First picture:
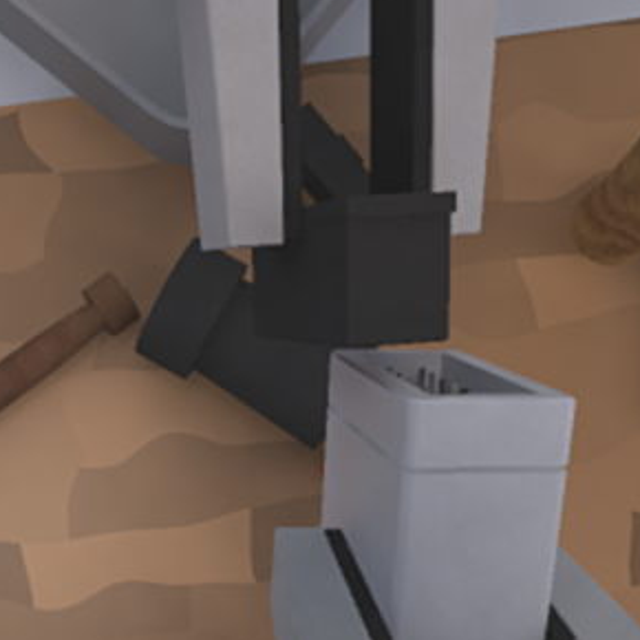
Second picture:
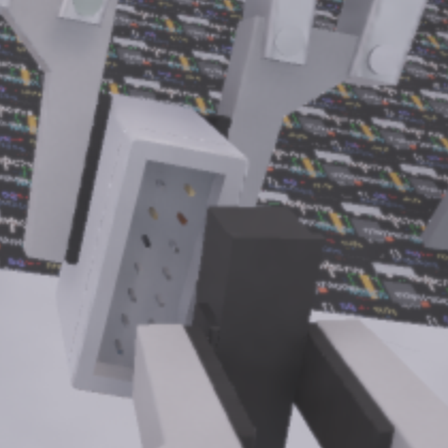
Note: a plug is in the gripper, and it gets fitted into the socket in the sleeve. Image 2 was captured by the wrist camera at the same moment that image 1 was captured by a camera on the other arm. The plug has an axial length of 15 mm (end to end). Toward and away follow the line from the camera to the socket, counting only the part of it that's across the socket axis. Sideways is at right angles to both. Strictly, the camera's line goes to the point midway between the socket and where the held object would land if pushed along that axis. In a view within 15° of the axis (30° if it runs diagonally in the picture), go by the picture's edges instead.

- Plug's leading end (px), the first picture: (340, 338)
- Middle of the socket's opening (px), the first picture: (436, 370)
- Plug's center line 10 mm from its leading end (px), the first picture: (339, 248)
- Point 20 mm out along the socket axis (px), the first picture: (453, 185)
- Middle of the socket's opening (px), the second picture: (156, 278)
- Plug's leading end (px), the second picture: (230, 315)
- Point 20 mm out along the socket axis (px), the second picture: (180, 328)
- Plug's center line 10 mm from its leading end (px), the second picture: (249, 346)
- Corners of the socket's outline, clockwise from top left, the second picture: (146, 159), (226, 174), (166, 388), (92, 375)
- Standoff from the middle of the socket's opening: 0.34 cm
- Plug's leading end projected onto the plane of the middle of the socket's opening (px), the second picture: (225, 307)
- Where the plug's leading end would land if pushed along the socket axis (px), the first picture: (338, 368)
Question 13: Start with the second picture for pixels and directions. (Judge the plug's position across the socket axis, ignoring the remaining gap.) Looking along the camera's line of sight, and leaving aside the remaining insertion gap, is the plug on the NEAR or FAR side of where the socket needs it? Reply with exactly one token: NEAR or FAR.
FAR
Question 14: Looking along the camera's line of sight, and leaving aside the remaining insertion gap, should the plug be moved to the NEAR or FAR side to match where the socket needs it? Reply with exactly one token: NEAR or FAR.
NEAR
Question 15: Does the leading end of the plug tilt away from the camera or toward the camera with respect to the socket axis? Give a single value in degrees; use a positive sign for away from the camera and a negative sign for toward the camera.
-5
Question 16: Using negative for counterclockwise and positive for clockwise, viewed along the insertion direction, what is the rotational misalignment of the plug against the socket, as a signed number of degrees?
-9°
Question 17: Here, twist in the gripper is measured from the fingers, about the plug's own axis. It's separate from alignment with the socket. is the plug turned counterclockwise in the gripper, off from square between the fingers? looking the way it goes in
no
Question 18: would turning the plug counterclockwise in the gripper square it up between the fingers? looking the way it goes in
yes
